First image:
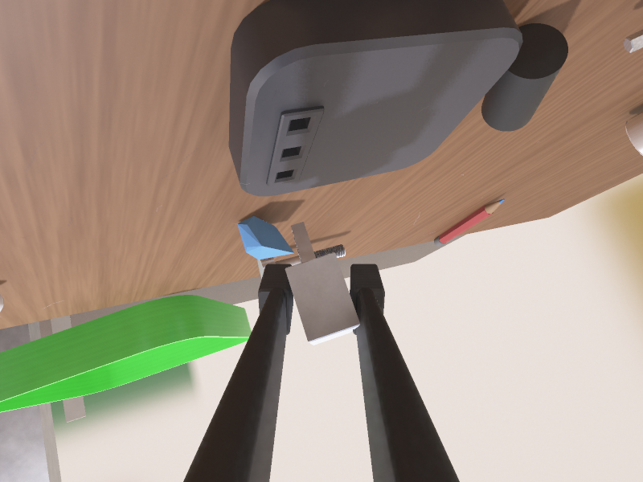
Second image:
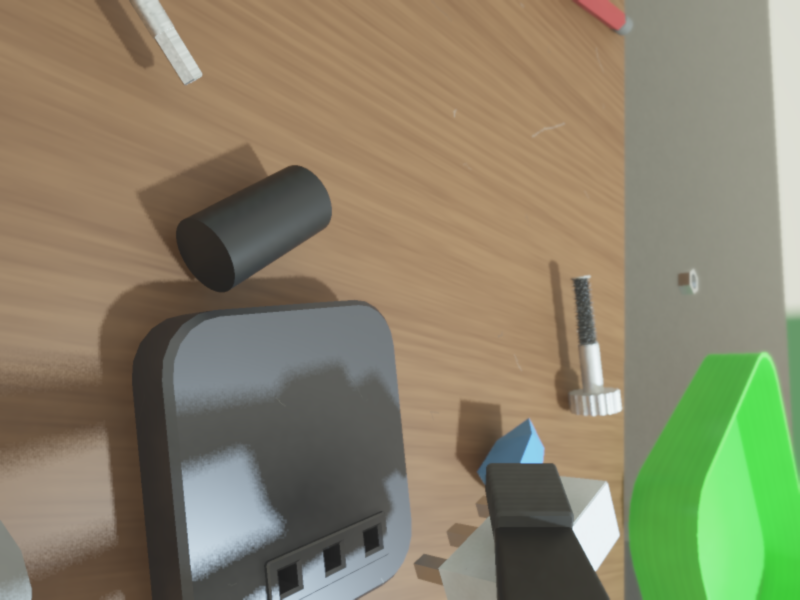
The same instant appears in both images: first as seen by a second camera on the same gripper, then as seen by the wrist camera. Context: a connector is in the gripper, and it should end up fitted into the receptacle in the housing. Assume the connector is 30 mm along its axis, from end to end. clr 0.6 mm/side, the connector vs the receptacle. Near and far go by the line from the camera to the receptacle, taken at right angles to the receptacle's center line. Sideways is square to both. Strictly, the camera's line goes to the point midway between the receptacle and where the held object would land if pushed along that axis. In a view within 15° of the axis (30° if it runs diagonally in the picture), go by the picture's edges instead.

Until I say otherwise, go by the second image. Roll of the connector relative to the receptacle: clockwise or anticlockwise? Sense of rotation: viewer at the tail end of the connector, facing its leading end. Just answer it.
anticlockwise
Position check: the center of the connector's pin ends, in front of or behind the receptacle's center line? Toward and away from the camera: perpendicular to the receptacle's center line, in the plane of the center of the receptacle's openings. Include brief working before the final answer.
The second image: leading end at [452, 534], receptacle at [334, 558]
The first image: leading end at [300, 237], receptacle at [292, 153]
Let g be the gap along the axis, d the offset away from the second image's camera, and s the offset downward in the second image
s ≈ -10.5 mm
In the second image it looks 24.2 mm out along the axis: 0.69 g + 0.72 d + 0.04 s = 24.2
In the first image it looks -6.1 mm across the axis (right is positive): -0.72 d - 0.69 s = -6.1
Solving: g = 16.3 mm, d = 18.5 mm
Answer: behind
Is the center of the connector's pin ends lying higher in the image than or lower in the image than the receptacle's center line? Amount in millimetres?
10.5 mm higher
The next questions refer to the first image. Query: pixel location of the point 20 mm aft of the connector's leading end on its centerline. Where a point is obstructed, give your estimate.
[321, 301]
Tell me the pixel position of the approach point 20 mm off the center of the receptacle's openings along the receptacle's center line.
[316, 223]
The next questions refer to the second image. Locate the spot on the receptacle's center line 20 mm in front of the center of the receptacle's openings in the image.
[402, 577]
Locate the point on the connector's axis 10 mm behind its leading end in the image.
[489, 541]
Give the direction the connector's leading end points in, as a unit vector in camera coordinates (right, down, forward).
[-0.74, 0.09, 0.67]
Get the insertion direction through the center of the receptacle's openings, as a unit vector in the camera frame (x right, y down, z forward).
[-0.74, 0.09, 0.67]
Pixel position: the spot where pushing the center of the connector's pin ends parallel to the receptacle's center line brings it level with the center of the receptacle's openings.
[400, 523]
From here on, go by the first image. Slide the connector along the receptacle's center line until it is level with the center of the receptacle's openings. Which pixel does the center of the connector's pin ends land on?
[284, 190]
